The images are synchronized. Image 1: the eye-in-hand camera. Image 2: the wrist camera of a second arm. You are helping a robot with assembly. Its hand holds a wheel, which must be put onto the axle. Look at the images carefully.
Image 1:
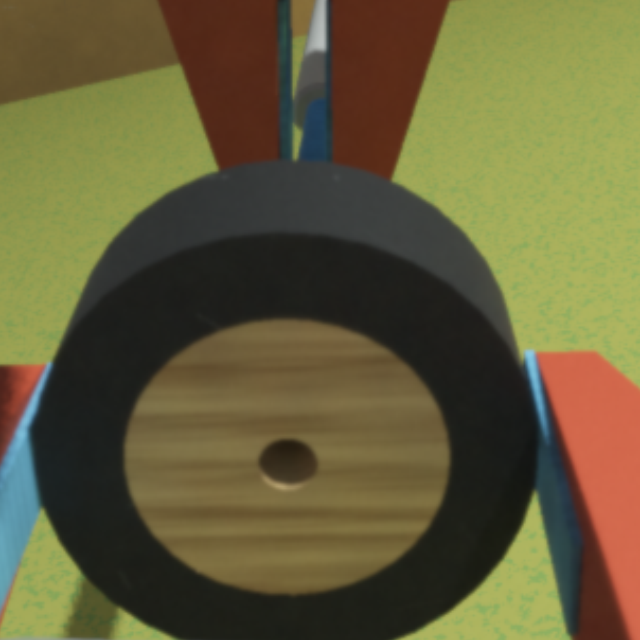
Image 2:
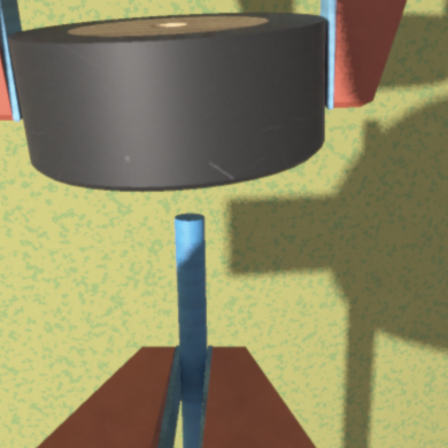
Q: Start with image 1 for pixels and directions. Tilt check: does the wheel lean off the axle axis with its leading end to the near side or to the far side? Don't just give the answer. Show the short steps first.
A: Leading end at (294,362)
10 mm back along its center line: (290,426)
If it were straight, that would be at (284,434)
The difference has a component of 7.8 px to the near side
At about 10.62 px/mm, that's 7.8 / 10.62 = 0.7 mm
Its rear end leans asin(0.7 / 10) = 4° that way, so its leading end points to the far side
Final answer: far side

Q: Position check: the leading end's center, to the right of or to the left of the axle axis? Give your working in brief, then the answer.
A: Leading end at (294,362), axle at (291,306)
Gap along the axis ≈ 9.0 mm
Pushed straight on, it lands at (302,307)
Its miss has a component of 11.4 px right
Scale that way ≈ 11.07 px/mm
Offset = 11.4 / 11.07 = 1.0 mm
Final answer: right

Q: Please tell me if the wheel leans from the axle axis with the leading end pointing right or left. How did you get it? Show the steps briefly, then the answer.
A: Leading end at (294,362)
10 mm back along its center line: (290,426)
If it were straight, that would be at (284,434)
The difference has a component of 4.8 px right
At about 13.05 px/mm, that's 4.8 / 13.05 = 0.4 mm
Its rear end leans asin(0.4 / 10) = 2° that way, so its leading end points left
Final answer: left

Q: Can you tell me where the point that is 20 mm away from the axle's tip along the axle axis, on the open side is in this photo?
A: (269,441)

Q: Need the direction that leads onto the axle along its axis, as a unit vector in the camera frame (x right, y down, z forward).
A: [0.01, -0.45, 0.89]

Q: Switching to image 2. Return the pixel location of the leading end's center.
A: (179,149)

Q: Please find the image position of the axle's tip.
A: (189,217)

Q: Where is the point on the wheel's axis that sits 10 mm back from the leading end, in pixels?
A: (172,68)

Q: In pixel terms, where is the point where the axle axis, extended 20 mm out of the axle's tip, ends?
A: (185,59)

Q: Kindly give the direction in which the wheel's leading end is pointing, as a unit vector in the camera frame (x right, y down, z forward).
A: [0.05, 0.91, 0.42]

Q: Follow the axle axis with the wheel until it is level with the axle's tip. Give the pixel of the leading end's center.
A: (181,217)

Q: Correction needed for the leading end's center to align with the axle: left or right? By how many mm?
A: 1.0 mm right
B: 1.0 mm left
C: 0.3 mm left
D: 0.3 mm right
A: A

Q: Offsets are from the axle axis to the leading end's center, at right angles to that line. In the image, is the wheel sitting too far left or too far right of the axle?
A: Left
